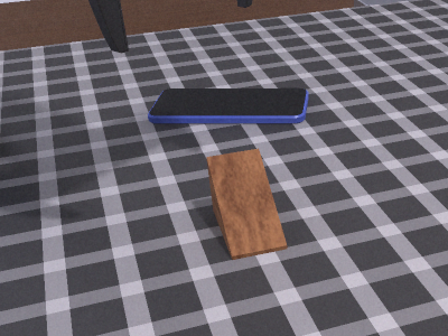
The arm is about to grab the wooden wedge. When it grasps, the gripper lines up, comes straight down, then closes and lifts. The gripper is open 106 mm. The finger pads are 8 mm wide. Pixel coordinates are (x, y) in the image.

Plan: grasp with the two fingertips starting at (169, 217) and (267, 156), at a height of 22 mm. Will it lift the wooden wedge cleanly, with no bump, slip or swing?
No
